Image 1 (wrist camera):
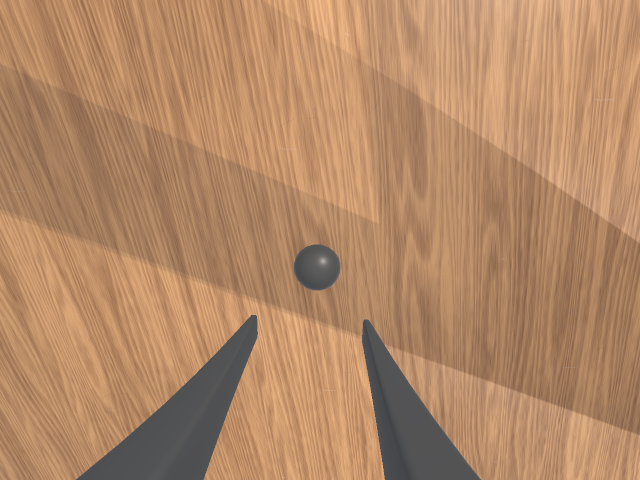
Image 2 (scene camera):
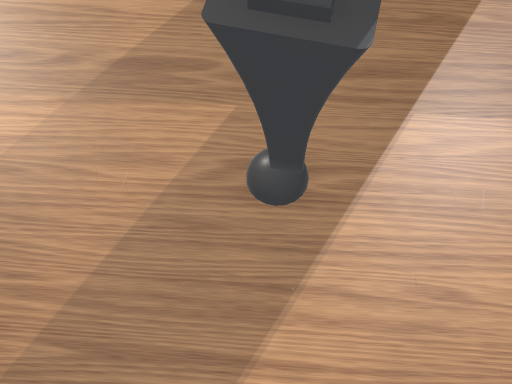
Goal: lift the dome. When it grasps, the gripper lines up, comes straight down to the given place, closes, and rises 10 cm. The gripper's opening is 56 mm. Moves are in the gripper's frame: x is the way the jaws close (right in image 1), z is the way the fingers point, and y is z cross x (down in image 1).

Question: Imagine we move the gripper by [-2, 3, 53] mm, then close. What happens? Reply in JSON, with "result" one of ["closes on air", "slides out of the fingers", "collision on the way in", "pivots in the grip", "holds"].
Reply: {"result": "slides out of the fingers"}

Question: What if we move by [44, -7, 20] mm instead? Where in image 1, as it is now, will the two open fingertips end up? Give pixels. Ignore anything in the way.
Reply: [339, 299] and [434, 303]

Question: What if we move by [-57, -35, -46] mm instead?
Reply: [55, 304] and [216, 310]

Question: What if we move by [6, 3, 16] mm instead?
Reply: [274, 314] and [369, 318]

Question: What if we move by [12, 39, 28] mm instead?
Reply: [287, 354] and [371, 357]
